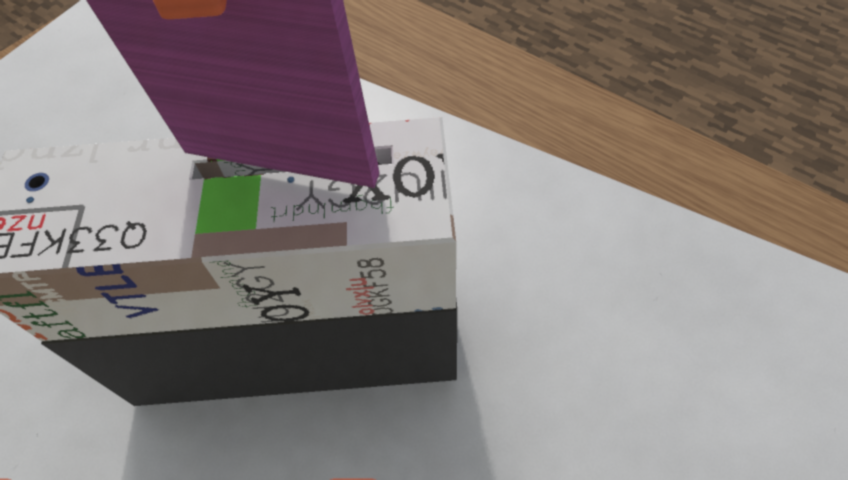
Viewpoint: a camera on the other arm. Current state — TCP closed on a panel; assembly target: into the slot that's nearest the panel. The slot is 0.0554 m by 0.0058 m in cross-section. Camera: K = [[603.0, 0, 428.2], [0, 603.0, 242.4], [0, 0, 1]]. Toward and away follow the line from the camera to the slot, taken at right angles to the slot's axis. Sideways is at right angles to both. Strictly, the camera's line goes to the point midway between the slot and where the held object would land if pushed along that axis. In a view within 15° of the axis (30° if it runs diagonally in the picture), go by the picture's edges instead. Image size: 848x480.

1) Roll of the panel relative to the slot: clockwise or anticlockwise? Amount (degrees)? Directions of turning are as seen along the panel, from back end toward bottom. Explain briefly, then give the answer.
Across its bottom, its midline runs from [189, 146] to [377, 181]
Matched to the slot, that would run from [179, 172] to [381, 153]
So it's rolled about 19° clockwise
Final answer: 19° clockwise
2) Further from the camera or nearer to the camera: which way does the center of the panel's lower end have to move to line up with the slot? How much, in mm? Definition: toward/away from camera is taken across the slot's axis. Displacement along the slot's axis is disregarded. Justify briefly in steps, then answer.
Bottom at [280, 163], slot at [292, 162]
Gap along the axis ≈ 4.9 mm
Pushed straight in, it lands at [284, 174]
Its miss has a component of 9.6 px nearer to the camera
Scale that way ≈ 2.76 px/mm
Offset = 9.6 / 2.76 = 3.5 mm
Final answer: 3.5 mm further
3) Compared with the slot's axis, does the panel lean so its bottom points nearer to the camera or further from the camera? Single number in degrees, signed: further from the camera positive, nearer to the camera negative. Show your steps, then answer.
Bottom at [280, 163]
30 mm back along its center line: [244, 81]
If it were straight, that would be at [248, 77]
The difference has a component of 2.3 px nearer to the camera
At about 3.03 px/mm, that's 2.3 / 3.03 = 0.8 mm
Its back end leans asin(0.8 / 30) = 2° that way, so its bottom points further from the camera
Final answer: 2
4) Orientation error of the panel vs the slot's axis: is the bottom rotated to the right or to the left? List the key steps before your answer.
Bottom at [280, 163]
30 mm back along its center line: [244, 81]
If it were straight, that would be at [248, 77]
The difference has a component of 4.6 px to the left
At about 4.54 px/mm, that's 4.6 / 4.54 = 1.0 mm
Its back end leans asin(1.0 / 30) = 2° that way, so its bottom points to the right
Final answer: right
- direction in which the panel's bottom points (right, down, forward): [0.06, 0.50, 0.87]
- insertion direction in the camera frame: [0.03, 0.53, 0.85]
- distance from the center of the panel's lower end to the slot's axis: 4.6 mm
